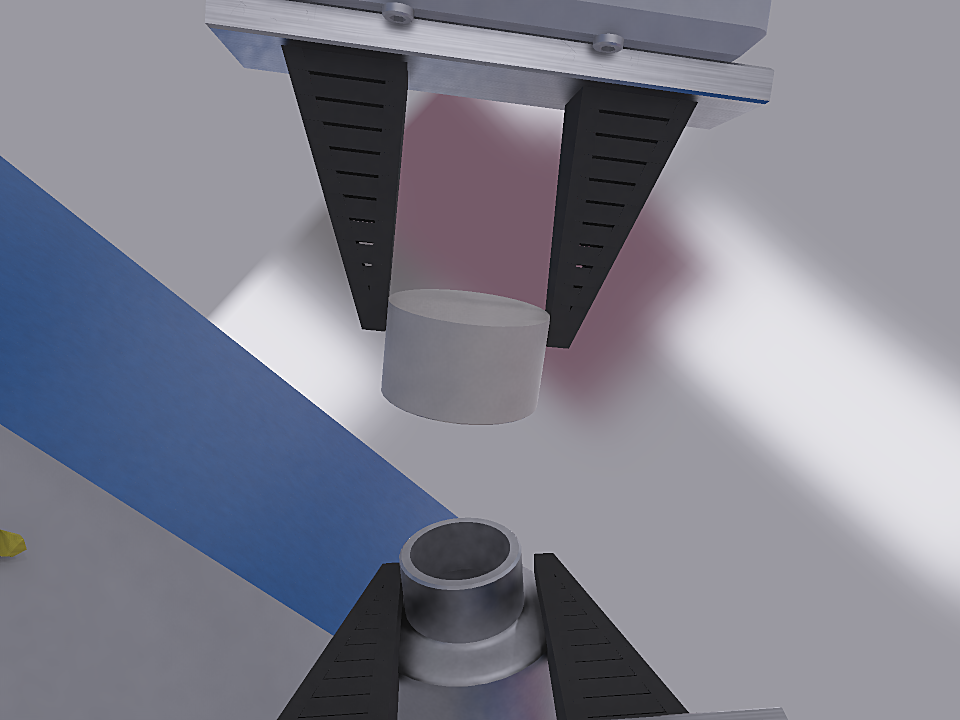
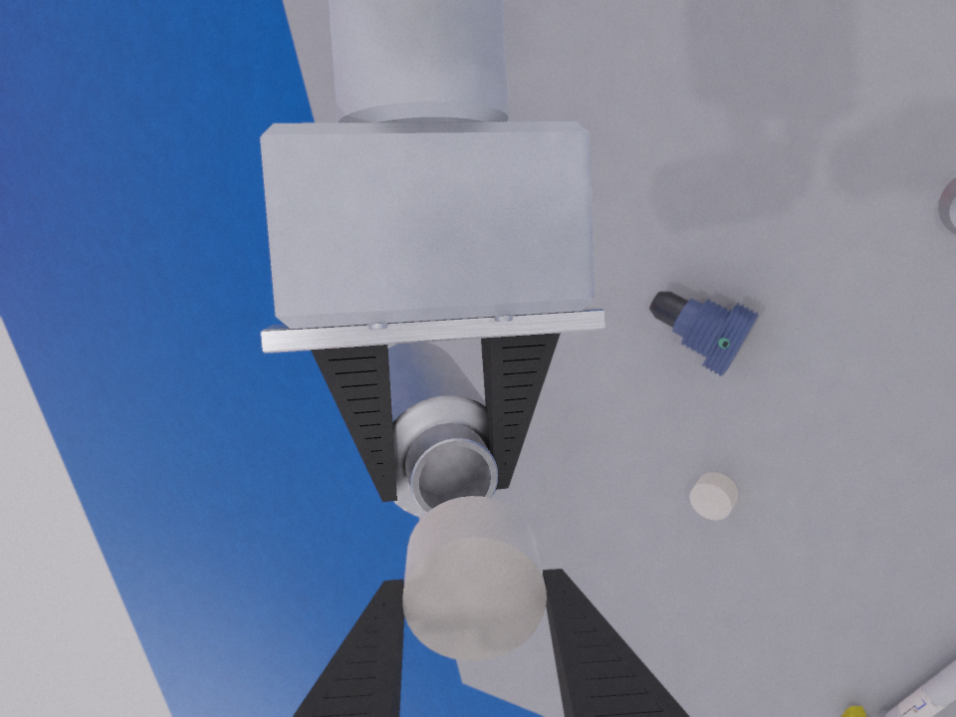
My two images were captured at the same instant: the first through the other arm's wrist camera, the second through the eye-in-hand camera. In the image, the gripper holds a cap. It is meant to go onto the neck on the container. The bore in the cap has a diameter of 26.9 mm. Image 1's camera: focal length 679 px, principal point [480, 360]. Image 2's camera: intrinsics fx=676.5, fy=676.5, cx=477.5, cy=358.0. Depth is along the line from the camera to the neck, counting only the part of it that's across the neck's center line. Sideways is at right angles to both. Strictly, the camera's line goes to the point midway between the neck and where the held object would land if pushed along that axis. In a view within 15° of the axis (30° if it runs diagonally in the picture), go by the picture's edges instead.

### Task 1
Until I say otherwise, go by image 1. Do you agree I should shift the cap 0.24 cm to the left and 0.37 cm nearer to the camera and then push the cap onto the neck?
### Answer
No. Tilt the cap's rear end 11° to the left, pivoting on its leading end. Then make that move, and push it straight on.

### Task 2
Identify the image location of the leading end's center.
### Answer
[459, 395]

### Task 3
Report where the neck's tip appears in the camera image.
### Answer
[460, 549]

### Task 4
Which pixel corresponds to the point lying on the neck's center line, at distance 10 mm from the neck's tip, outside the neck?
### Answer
[456, 505]

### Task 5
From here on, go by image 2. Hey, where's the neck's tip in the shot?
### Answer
[455, 480]

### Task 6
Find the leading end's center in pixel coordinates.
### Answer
[472, 553]

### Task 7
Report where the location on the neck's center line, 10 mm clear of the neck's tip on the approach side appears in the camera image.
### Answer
[462, 496]

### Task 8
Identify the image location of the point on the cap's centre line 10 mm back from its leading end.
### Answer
[473, 578]

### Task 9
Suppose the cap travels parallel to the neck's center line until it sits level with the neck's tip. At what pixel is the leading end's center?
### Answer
[447, 494]

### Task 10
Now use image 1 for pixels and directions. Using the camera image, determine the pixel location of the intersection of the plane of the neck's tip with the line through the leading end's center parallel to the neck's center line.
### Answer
[470, 537]
